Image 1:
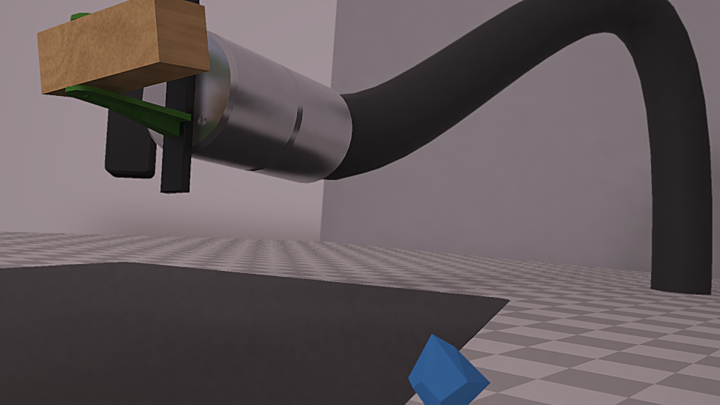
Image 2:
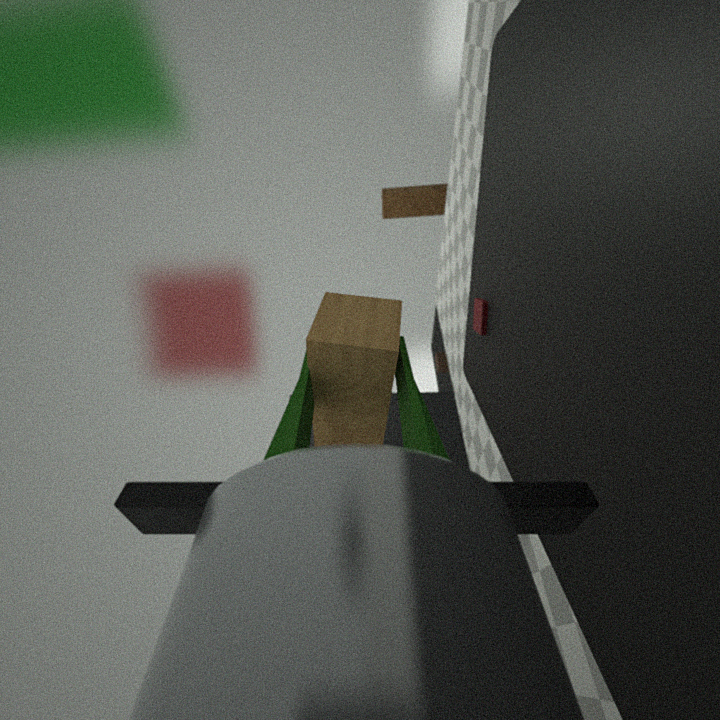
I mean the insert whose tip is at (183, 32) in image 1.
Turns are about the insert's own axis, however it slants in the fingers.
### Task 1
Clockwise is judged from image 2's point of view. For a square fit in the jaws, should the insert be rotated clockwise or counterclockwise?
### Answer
Counterclockwise
